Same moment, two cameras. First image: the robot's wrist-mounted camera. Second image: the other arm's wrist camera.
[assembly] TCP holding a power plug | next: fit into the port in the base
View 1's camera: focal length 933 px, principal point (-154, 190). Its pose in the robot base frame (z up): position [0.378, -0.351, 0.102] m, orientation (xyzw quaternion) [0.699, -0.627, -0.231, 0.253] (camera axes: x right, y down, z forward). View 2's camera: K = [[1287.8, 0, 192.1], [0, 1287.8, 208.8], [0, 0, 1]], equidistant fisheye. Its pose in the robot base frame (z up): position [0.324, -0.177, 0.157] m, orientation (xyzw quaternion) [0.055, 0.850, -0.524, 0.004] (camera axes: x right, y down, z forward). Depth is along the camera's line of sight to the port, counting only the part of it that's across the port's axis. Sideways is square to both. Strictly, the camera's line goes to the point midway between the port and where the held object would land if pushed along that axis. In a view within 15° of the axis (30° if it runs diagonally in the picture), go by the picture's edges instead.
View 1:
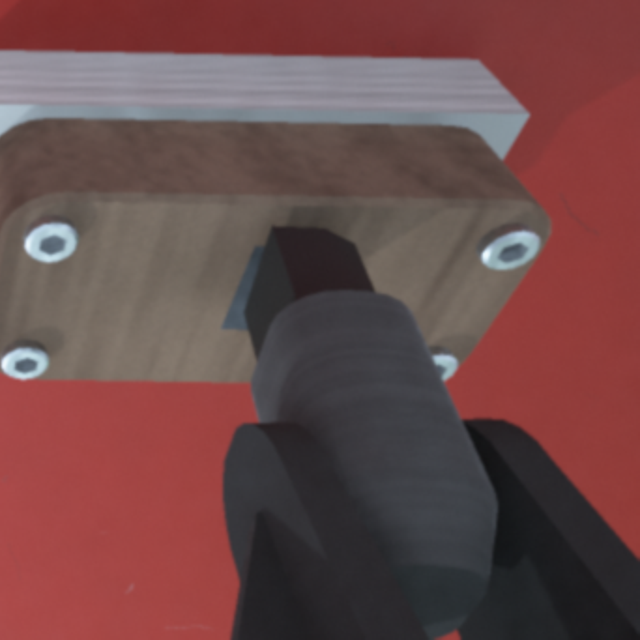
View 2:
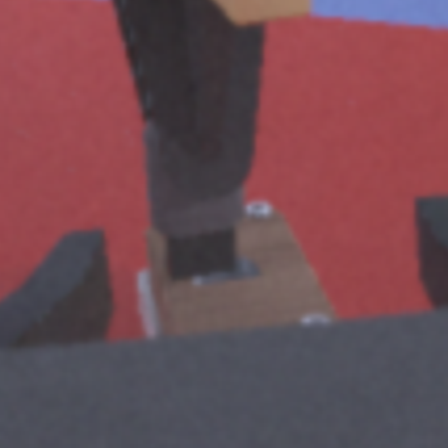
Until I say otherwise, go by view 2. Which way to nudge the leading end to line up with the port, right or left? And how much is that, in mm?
Right, 5.2 mm
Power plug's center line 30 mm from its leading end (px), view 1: (384, 517)
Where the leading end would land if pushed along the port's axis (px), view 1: (291, 257)
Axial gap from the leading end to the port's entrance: 2.2 mm
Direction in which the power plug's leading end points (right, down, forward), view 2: [0.04, 0.83, 0.55]
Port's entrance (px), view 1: (276, 290)
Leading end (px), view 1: (298, 271)
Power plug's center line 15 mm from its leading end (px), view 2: (196, 203)

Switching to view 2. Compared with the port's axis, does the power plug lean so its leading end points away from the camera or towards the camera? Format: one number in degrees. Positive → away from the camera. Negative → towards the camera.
7

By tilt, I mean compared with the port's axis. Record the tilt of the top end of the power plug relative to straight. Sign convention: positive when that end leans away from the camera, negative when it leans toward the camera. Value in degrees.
-7°

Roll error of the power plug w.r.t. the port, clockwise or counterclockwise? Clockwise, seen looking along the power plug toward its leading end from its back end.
Counterclockwise

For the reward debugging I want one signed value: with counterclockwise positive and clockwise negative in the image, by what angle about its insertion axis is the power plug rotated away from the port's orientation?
4°

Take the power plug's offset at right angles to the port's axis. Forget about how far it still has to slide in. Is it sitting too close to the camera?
Yes
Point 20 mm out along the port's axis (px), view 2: (219, 182)
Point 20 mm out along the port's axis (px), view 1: (346, 436)
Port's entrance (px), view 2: (224, 270)
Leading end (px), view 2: (199, 264)
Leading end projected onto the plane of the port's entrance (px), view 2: (199, 273)

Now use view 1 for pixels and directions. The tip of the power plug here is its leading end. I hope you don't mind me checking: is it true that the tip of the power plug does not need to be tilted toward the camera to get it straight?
No
